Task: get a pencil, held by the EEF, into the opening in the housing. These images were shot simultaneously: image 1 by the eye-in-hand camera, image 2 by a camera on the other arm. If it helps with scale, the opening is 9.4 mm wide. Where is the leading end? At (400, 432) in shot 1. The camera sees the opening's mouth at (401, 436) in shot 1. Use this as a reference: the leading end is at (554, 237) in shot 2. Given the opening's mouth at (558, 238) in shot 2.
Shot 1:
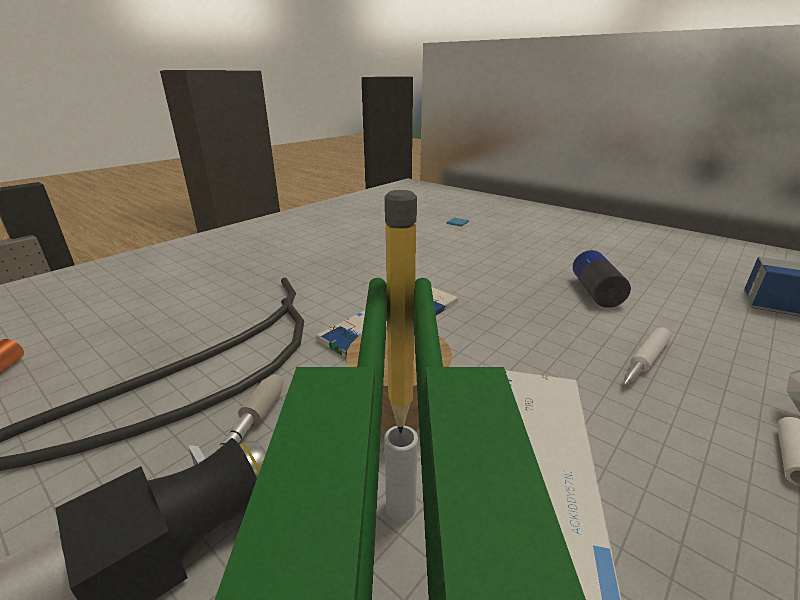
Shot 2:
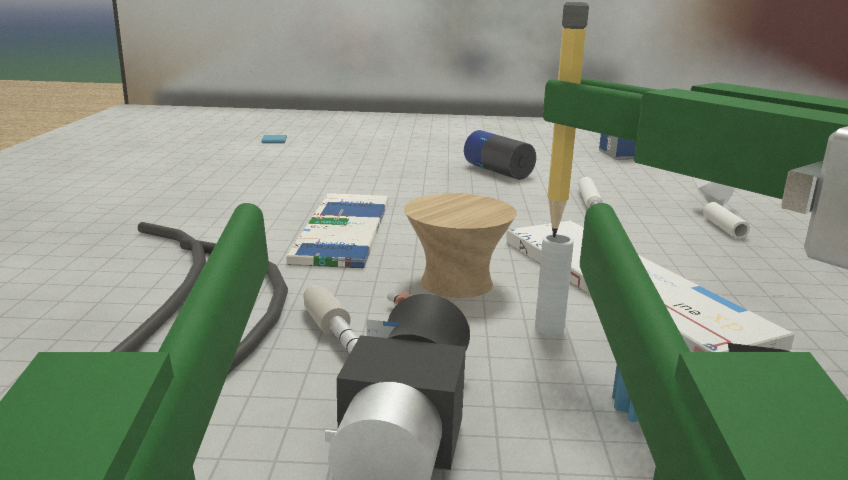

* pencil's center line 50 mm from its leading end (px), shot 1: (400, 312)
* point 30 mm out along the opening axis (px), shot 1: (401, 369)
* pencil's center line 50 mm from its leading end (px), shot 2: (566, 107)
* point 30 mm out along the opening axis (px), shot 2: (565, 162)
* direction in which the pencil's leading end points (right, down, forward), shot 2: [-0.03, 0.94, 0.35]
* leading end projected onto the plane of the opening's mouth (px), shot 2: (554, 237)
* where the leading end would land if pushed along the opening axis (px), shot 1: (400, 432)
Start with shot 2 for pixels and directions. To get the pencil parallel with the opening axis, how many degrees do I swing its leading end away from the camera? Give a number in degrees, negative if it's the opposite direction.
0.0
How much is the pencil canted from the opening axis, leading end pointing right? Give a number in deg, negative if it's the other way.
0.0
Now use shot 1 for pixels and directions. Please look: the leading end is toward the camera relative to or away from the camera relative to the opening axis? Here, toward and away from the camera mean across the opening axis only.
away
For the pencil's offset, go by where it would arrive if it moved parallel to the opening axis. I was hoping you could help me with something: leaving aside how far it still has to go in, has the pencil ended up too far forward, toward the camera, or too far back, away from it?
back
